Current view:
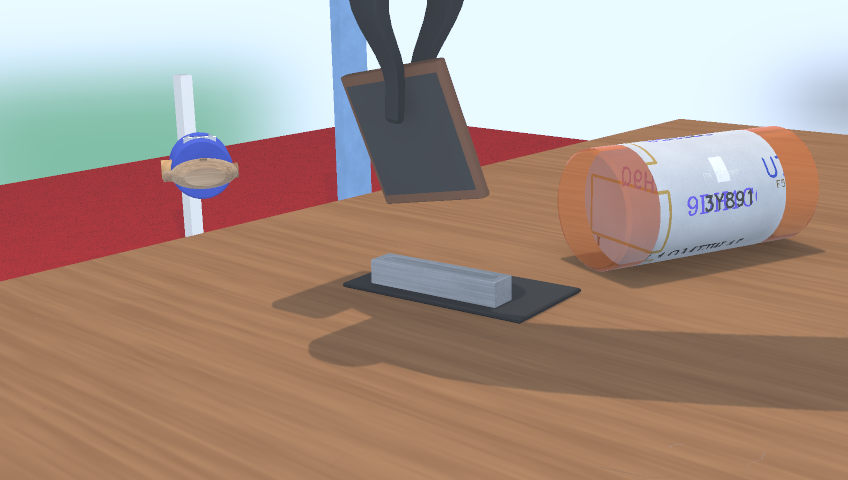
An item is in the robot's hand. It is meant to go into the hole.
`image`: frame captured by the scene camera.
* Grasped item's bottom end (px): (436, 199)
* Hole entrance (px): (439, 266)
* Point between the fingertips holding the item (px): (406, 120)
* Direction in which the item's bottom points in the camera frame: [0.32, 0.89, 0.32]
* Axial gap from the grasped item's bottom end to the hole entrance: 32.4 mm
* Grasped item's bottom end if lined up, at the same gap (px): (437, 203)
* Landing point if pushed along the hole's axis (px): (437, 262)
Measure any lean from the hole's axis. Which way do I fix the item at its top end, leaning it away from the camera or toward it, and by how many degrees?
Away from the camera, 5.2°
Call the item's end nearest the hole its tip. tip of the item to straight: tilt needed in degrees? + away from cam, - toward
-5.2°
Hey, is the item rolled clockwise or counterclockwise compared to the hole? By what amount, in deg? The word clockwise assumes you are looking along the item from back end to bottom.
3.6 degrees clockwise
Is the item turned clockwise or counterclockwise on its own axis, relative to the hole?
Clockwise
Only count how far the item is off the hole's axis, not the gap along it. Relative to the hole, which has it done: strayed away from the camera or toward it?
away
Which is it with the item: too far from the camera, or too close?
Too far from the camera, 8.8 mm.
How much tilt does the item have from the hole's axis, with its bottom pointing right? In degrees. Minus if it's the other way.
17.5
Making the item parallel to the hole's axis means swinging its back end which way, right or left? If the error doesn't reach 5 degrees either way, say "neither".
Right
